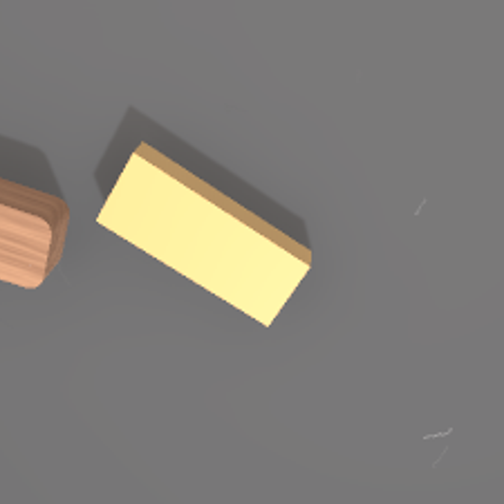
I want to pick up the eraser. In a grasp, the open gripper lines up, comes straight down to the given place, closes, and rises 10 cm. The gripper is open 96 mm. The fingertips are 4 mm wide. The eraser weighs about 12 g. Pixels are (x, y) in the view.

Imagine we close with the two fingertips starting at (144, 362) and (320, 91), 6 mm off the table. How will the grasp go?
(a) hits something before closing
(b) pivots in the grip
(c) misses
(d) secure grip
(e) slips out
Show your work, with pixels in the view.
Way in: clear.
The fingers overlap it by 6 mm from their tips.
Width at the pads: 21 mm
Once gripped, the pads press on it head-on.
Weight: about 12 g
Center of mass: (207, 236), 4 mm horizontally from the middle of where it's gripped
The pads can hold that.
Answer: d
